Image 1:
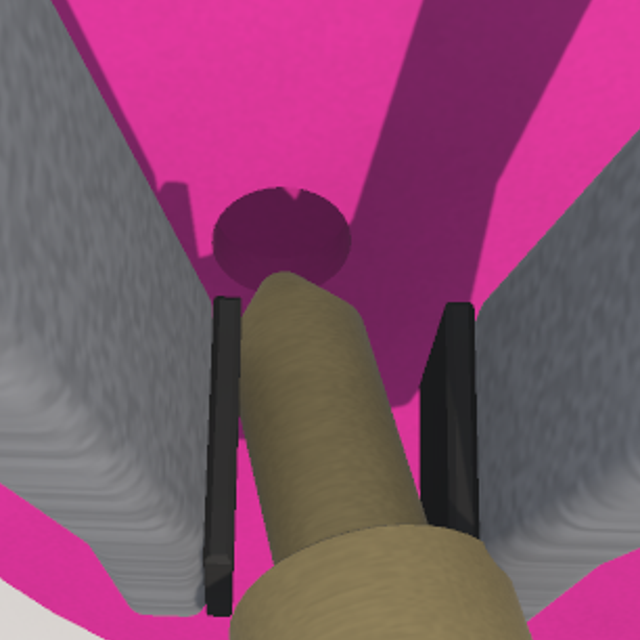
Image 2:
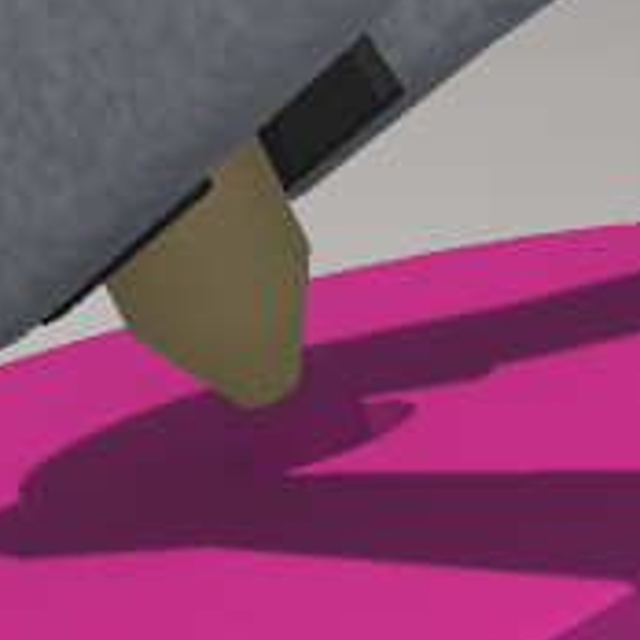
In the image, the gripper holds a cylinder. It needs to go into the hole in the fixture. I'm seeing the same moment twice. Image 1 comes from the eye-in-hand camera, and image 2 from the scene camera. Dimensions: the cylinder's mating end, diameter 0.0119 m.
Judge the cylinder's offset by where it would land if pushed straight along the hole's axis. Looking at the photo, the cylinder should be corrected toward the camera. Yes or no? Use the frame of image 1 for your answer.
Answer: Yes
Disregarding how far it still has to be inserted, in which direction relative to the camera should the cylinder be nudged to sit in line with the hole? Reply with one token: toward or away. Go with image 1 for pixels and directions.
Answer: toward
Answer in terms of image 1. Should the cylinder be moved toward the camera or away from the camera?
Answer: toward the camera
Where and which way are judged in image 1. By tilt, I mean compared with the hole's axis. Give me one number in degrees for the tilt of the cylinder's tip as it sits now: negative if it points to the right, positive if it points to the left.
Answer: +11°
